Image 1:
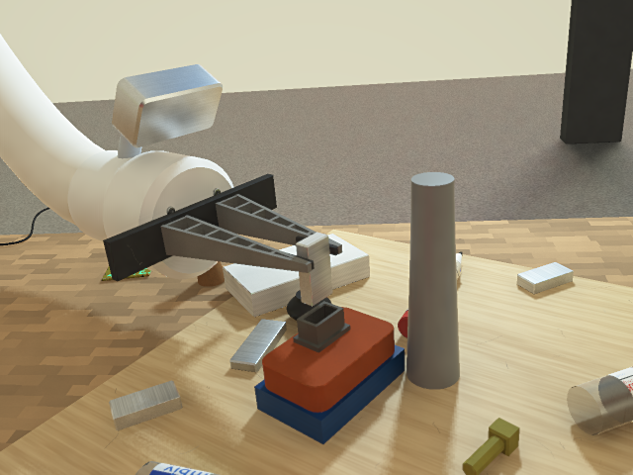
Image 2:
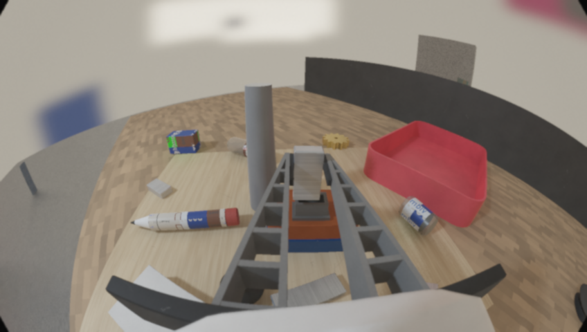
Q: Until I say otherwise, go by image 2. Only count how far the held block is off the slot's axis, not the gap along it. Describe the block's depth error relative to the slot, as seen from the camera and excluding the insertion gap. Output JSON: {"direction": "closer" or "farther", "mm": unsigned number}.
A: {"direction": "closer", "mm": 5.6}
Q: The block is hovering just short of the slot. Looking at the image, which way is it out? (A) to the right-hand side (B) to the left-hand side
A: B
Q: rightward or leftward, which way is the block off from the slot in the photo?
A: leftward
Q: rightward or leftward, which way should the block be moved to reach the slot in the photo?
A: rightward
